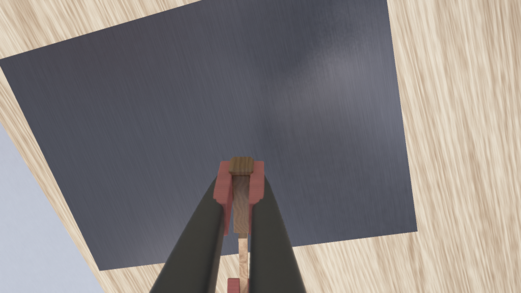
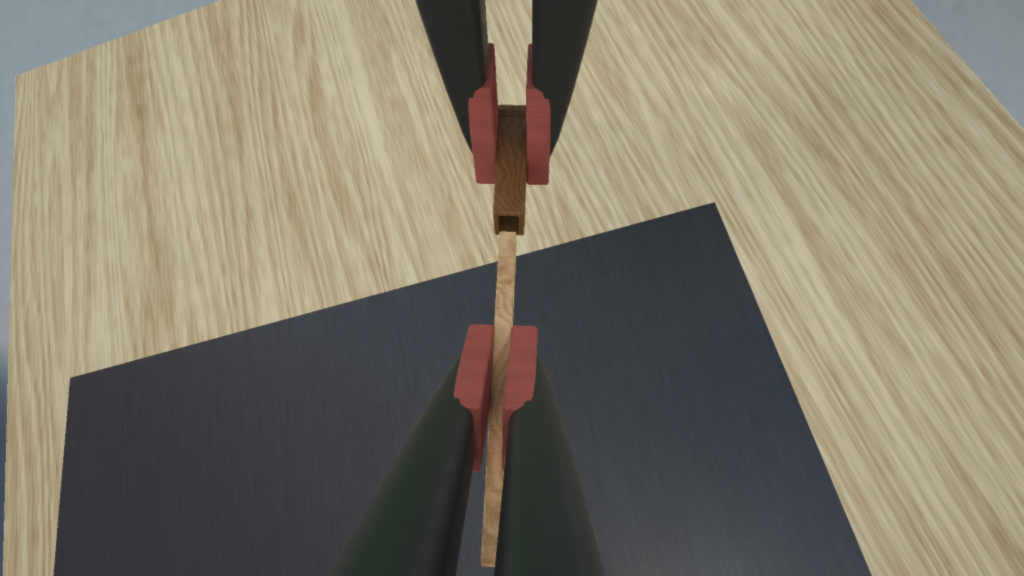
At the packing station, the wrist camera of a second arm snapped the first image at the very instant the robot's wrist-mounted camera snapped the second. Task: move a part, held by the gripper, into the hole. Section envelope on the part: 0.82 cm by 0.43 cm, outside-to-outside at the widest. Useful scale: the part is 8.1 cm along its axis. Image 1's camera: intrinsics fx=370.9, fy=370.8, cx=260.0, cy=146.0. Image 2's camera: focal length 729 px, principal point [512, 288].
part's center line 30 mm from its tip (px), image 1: [244, 280]
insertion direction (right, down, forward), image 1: [0.00, -0.92, -0.38]
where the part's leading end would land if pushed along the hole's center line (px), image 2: [508, 224]
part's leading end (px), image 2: [508, 239]
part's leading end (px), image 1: [243, 233]
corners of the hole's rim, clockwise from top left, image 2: [498, 215], [518, 216], [519, 233], [499, 233]
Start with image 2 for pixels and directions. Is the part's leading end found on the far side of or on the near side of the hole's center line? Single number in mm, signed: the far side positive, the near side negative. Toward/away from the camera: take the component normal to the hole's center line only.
0
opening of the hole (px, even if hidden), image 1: [242, 226]
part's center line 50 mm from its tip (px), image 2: [498, 423]
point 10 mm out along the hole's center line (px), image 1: [243, 242]
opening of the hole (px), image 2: [508, 224]
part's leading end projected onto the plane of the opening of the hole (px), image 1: [242, 226]
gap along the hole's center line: 4 mm
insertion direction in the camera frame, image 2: [0.04, -0.90, 0.43]
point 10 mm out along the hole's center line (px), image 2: [507, 257]
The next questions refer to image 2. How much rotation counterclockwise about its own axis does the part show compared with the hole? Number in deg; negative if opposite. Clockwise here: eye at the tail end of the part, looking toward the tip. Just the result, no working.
0
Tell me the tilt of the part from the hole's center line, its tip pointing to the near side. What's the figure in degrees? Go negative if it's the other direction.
0
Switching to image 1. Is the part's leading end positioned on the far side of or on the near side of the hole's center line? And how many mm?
0 mm
